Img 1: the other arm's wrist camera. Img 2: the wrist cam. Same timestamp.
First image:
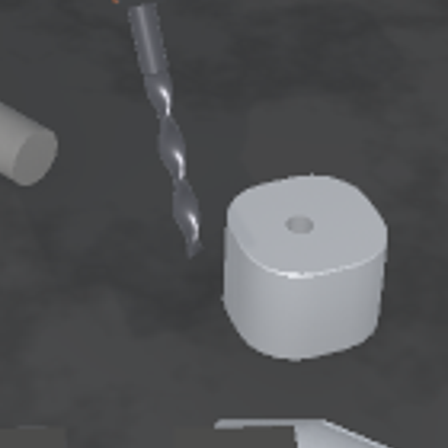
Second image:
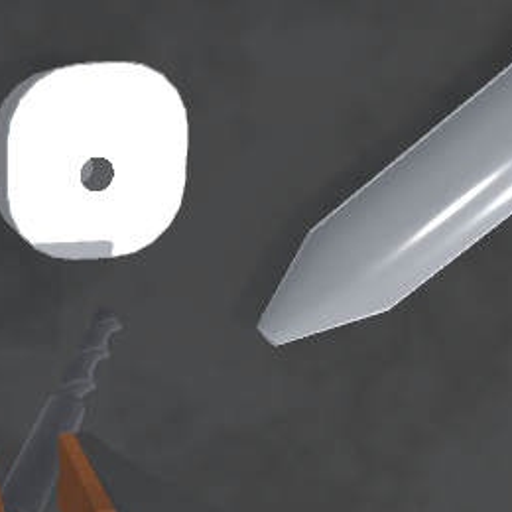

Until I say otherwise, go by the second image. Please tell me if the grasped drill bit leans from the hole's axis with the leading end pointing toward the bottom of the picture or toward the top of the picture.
up

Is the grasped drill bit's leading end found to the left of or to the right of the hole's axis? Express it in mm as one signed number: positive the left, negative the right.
-3.9

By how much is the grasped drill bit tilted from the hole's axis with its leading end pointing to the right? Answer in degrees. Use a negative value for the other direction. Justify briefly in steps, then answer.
Leading end at x=108, y=318
50 mm back along its center line: x=52, y=435
If it were straight, that would be at x=193, y=401
The difference has a component of 130.1 px to the left
At about 7.44 px/mm, that's 130.1 / 7.44 = 17.5 mm
Its rear end leans asin(17.5 / 50) = 20° that way, so its leading end points to the right
Answer: 20

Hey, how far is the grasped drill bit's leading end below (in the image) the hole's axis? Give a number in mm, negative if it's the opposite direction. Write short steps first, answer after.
Leading end at x=108, y=318, hole at x=96, y=174
Gap along the axis ≈ 1.7 mm
Pushed straight in, it lands at x=106, y=316
Its miss has a component of 142.2 px toward the bottom of the picture
Scale that way ≈ 5.59 px/mm
Offset = 142.2 / 5.59 = 25.4 mm
Answer: 25.4
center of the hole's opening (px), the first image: x=299, y=224
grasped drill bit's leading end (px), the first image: x=194, y=251
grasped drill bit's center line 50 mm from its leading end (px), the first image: x=145, y=28
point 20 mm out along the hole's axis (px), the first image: x=305, y=152
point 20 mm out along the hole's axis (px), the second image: x=123, y=182
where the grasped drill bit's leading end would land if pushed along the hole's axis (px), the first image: x=194, y=257
